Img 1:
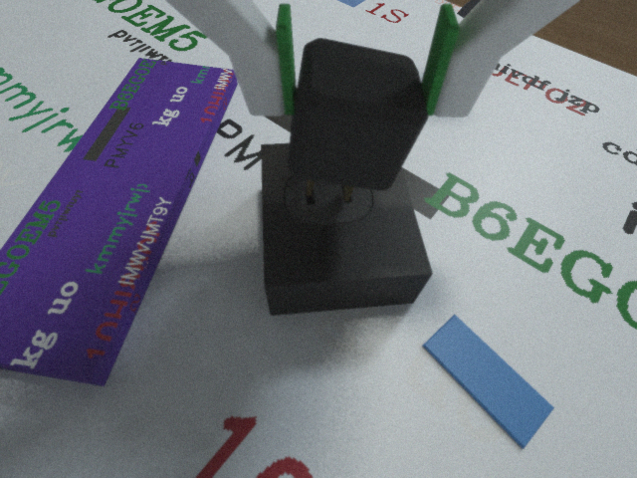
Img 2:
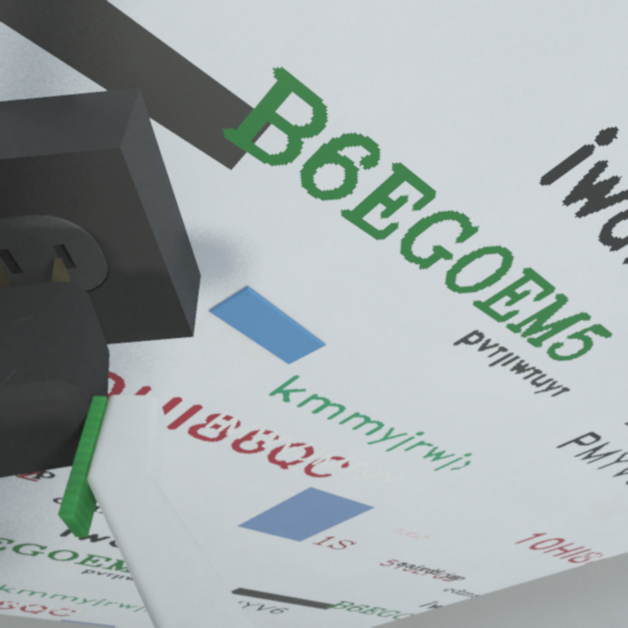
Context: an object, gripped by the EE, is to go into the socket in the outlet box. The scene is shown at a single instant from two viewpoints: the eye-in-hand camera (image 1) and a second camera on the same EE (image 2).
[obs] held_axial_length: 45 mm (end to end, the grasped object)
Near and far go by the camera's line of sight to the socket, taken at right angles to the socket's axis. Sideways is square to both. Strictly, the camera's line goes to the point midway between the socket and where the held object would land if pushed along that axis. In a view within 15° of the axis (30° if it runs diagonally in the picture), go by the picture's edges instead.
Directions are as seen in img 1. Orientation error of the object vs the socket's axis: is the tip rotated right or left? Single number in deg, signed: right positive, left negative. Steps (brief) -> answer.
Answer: Tip at (327, 191)
30 mm back along its center line: (350, 121)
If it were straight, that would be at (333, 120)
The difference has a component of 17.6 px right
At about 3.71 px/mm, that's 17.6 / 3.71 = 4.7 mm
Its back end leans asin(4.7 / 30) = 9° that way, so its tip points left
Answer: -9

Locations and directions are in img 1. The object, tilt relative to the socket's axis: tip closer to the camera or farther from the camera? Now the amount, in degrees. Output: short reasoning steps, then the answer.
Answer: Tip at (327, 191)
30 mm back along its center line: (350, 121)
If it were straight, that would be at (333, 120)
The difference has a component of 2.0 px farther from the camera
At about 2.5 px/mm, that's 2.0 / 2.5 = 0.8 mm
Its back end leans asin(0.8 / 30) = 2° that way, so its tip points closer to the camera
Answer: closer, 2°

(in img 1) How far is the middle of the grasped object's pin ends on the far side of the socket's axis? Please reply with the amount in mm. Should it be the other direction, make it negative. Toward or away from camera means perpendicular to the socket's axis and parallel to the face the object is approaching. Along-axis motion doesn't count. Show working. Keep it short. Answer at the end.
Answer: Img 1: tip at (327, 191), socket at (328, 194)
Img 2: tip at (32, 270), socket at (37, 259)
Let g be the gap along the axis, d the offset away from img 1's camera, and s the offset to the right in img 1
s ≈ -0.5 mm
In img 1 it looks 1.0 mm out along the axis: 0.63 g + 0.78 d = 1.0
In img 2 it looks 2.8 mm out along the axis: 0.74 g - 0.59 d - 0.31 s = 2.8
Solving: g = 2.8 mm, d = -1.0 mm
Answer: -1.0

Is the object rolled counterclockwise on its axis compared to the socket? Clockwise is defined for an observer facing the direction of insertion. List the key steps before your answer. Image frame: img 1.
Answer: Across its tip, its midline runs from (306, 188) to (347, 194)
Matched to the socket, that would run from (306, 190) to (347, 192)
So it's rolled about 7° clockwise
Answer: no
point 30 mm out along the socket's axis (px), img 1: (334, 126)
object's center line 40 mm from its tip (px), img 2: (6, 422)
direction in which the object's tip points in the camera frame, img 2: [-0.21, -0.73, 0.65]
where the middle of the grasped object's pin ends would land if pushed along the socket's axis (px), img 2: (36, 262)
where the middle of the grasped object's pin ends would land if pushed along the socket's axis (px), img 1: (327, 196)
